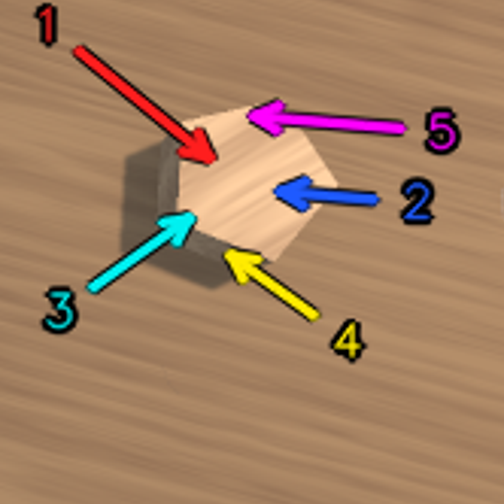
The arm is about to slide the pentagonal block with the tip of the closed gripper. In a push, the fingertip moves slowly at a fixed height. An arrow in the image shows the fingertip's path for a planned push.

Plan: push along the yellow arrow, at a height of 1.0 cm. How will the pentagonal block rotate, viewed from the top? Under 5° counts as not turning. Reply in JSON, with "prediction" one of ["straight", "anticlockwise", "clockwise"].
{"prediction": "clockwise"}
